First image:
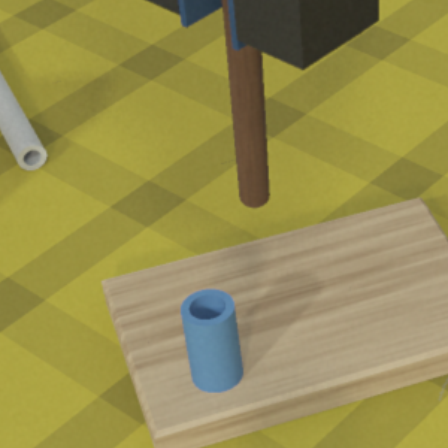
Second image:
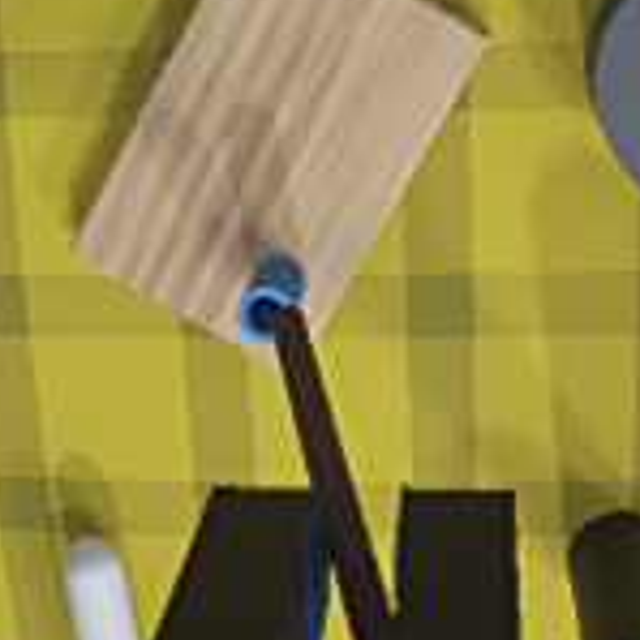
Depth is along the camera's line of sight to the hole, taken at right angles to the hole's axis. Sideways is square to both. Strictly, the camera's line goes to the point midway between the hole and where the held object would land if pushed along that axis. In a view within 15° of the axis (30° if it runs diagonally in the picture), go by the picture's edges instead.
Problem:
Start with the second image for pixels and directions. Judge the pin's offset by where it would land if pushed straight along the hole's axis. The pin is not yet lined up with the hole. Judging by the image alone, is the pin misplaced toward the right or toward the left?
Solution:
Toward the right
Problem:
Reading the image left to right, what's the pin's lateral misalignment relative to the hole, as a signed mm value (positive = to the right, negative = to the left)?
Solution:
+3.1 mm
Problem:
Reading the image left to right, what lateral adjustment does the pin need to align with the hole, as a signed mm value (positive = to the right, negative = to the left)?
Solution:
-3.1 mm
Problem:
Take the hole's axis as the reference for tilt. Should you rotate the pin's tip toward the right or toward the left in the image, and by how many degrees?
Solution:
Toward the right, 18°
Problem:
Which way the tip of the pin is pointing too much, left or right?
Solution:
It points too much to the left.
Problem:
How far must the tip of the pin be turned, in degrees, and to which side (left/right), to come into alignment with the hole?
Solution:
18 degrees, right
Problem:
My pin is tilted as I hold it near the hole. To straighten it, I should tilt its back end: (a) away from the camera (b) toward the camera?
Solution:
b
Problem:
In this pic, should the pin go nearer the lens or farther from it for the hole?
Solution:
Farther
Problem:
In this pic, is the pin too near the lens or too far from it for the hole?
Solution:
Too near
